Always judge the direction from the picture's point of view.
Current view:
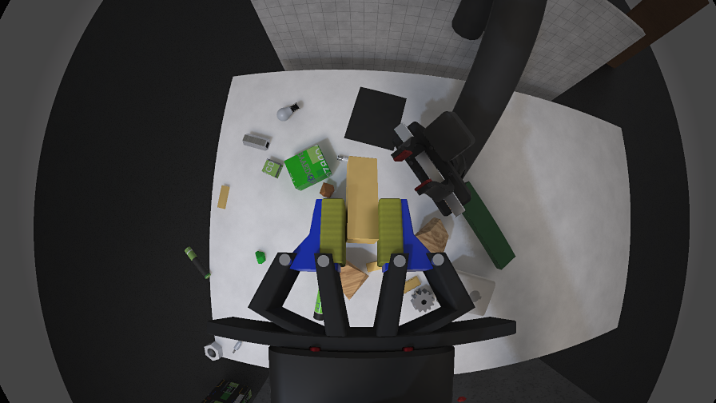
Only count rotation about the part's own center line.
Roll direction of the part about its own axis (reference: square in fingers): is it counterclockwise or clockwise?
clockwise
